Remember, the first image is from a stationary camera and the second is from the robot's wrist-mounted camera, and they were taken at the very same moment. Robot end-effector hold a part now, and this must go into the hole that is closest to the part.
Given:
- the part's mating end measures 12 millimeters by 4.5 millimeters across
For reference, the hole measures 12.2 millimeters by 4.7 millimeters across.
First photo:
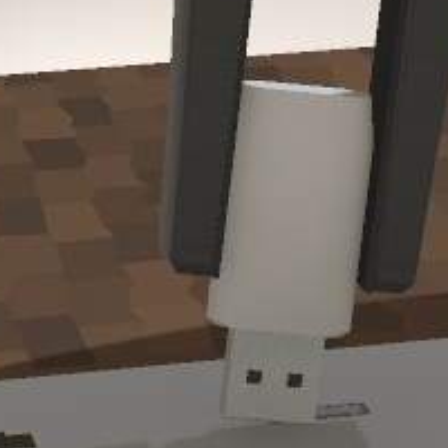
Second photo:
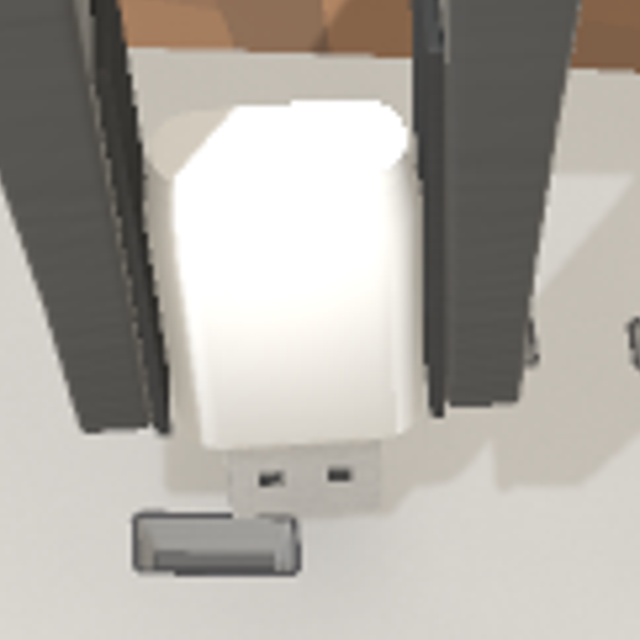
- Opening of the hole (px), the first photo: [317, 413]
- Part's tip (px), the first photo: [266, 417]
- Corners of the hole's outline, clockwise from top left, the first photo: [268, 413], [359, 404], [366, 413], [274, 422]
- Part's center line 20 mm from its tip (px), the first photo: [285, 266]
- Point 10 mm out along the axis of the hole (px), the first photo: [313, 338]
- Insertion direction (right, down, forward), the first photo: [0.07, 0.98, 0.17]
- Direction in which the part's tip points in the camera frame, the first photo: [-0.11, 0.98, 0.13]
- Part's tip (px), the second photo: [307, 491]
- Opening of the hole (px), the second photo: [216, 543]
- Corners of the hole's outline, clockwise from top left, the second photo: [137, 517], [291, 519], [295, 570], [140, 568]
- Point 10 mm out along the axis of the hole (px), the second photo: [230, 473]
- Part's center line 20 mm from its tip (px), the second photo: [295, 346]
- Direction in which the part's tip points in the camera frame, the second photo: [0.10, 0.37, 0.92]
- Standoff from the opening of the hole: 1.2 mm
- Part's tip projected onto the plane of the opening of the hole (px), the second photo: [305, 499]
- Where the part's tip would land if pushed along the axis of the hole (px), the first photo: [267, 427]
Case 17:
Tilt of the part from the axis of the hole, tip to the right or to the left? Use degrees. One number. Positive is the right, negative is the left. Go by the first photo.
-10
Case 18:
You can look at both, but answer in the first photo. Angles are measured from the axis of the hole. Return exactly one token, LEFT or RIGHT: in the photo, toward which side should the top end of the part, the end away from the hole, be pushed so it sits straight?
LEFT
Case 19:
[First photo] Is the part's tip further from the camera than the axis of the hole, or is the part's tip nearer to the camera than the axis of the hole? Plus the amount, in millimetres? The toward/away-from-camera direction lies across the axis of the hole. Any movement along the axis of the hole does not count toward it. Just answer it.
Nearer, 5.5 mm
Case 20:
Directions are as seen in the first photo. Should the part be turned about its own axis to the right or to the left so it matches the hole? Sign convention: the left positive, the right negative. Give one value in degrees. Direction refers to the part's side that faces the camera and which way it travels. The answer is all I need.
-1
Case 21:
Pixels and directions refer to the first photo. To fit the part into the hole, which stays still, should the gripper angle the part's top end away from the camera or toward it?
Angle the top end 2 degrees toward the camera.
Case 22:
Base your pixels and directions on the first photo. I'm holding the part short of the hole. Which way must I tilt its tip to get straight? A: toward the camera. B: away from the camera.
B
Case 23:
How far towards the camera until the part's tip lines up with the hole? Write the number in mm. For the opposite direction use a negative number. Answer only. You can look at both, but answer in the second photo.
+6.0
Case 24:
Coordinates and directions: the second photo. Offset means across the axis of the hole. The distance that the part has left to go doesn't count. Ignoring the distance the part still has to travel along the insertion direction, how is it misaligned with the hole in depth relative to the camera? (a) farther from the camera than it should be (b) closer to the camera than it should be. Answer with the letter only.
a
